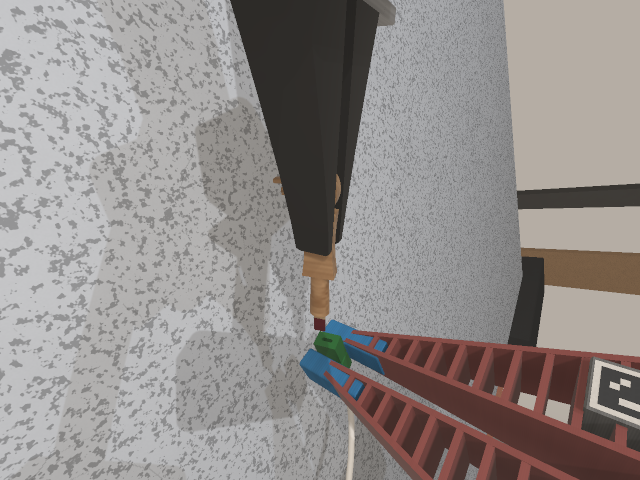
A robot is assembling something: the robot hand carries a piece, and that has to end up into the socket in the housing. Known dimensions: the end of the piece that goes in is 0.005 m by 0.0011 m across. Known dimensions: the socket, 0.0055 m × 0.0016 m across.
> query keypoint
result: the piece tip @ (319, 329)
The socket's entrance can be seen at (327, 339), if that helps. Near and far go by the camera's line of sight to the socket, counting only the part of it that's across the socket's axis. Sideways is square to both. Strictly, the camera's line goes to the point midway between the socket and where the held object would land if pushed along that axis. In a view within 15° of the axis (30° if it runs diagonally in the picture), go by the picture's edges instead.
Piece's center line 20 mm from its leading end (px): (319, 292)
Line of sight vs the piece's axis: 45 degrees
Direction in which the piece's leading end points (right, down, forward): [0.00, 0.89, 0.46]
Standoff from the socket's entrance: 9.2 mm
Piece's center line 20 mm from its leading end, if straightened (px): (305, 299)
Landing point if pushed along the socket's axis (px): (325, 341)
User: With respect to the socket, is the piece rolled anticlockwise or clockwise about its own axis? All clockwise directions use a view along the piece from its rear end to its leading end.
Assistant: Anticlockwise
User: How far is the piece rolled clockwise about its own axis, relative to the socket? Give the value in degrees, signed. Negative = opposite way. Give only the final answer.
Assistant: -11
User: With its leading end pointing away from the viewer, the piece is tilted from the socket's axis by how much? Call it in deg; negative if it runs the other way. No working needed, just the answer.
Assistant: -3
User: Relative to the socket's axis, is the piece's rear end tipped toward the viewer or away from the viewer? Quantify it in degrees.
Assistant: 3 degrees away
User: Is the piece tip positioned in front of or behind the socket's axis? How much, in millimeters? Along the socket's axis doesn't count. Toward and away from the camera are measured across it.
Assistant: 0.5 mm in front
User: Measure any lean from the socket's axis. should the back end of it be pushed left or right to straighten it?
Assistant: left
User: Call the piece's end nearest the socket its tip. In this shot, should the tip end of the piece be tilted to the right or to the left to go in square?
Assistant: It should be tilted to the right.
